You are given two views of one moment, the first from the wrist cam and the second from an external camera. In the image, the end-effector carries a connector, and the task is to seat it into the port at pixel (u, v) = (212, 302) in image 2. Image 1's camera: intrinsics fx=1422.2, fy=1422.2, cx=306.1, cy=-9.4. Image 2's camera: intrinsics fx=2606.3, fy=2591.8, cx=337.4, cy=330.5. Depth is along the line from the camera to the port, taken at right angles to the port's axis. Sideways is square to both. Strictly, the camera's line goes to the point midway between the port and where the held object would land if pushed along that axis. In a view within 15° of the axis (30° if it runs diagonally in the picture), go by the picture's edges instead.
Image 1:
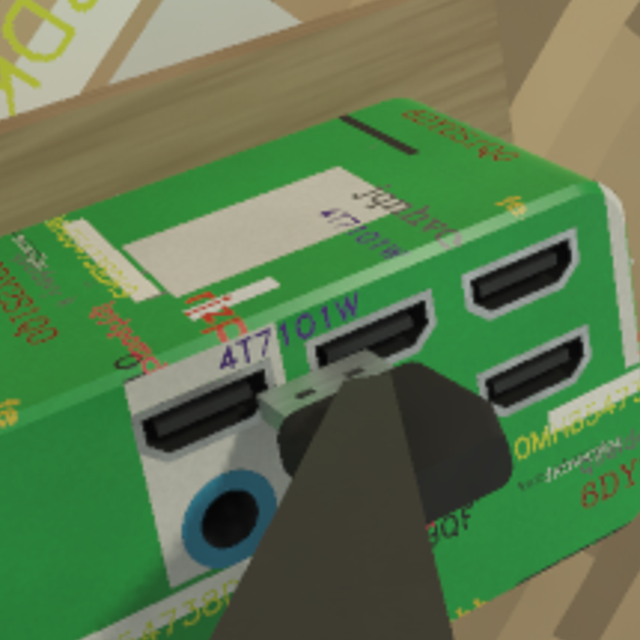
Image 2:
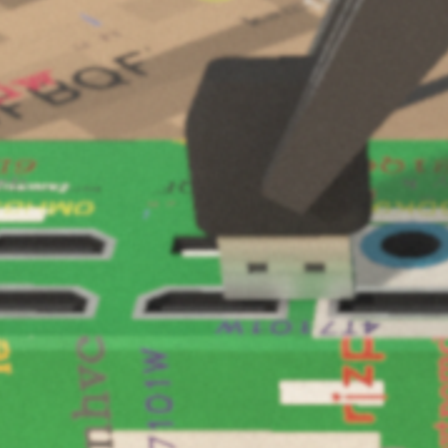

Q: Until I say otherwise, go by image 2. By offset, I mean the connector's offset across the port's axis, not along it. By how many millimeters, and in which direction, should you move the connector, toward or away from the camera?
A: 1.2 mm toward the camera

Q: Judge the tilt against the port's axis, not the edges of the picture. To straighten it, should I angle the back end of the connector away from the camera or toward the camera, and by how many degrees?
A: Away from the camera, 5.1 degrees

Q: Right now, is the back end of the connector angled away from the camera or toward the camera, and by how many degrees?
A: Toward the camera, 5.1 degrees

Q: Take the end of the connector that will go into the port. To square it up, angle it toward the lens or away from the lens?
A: Toward the lens

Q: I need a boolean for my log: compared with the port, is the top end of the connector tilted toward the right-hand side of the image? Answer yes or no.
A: no

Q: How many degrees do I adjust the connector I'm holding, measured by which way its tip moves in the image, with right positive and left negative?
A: -2.3°

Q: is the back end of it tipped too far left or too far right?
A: left

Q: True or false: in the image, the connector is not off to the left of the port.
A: True

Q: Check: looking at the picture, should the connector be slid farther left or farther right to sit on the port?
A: Farther left

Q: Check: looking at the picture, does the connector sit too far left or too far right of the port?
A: Too far right
